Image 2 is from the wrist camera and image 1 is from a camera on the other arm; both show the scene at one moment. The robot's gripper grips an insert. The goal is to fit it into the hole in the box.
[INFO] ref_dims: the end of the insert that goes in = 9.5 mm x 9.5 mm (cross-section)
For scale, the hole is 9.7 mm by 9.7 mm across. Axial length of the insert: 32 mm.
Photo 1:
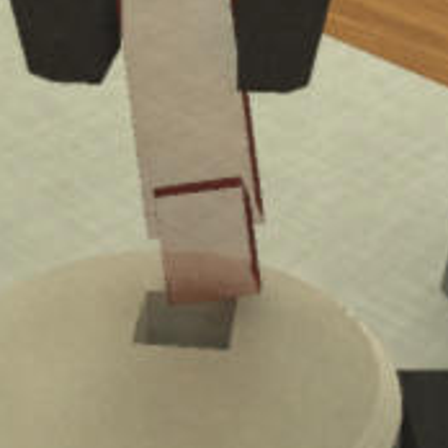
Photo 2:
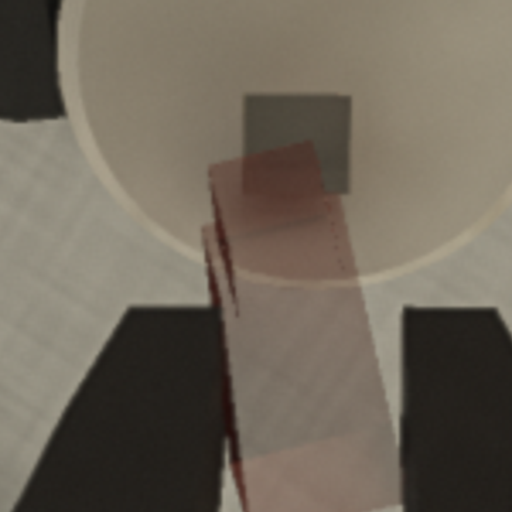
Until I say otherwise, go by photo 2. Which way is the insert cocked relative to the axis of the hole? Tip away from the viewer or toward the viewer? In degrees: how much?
Toward, 11°
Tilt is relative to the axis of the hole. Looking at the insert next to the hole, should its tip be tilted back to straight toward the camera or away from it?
Its tip should be tilted back away from the camera.
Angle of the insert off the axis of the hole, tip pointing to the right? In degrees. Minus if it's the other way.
-10
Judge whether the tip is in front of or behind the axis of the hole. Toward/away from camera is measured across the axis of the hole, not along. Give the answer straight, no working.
Behind
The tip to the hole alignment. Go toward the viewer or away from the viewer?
Toward
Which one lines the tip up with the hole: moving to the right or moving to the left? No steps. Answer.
Right
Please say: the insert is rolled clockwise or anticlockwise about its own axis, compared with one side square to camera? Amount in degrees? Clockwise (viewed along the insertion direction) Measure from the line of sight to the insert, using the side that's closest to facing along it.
Anticlockwise, 3°
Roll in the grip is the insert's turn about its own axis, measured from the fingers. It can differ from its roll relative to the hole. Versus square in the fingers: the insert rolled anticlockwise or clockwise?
Anticlockwise
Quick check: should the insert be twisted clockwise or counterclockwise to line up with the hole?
clockwise
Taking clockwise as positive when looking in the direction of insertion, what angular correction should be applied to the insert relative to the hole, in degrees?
12°
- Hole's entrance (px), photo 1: [186, 319]
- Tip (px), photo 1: [212, 286]
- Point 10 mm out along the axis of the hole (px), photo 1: [185, 231]
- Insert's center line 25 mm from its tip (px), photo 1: [181, 49]
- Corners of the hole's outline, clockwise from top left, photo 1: [146, 290], [237, 296], [229, 350], [131, 343]
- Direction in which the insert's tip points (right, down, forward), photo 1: [0.13, 0.99, 0.05]
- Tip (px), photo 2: [270, 192]
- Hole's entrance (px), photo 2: [296, 145]
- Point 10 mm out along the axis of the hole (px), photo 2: [293, 198]
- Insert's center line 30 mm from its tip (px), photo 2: [317, 458]
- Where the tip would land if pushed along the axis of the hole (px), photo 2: [271, 183]
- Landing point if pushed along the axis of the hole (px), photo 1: [212, 300]
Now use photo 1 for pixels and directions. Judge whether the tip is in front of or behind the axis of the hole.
Behind
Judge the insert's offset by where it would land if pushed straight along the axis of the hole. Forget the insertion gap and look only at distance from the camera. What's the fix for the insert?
Move it toward the camera.
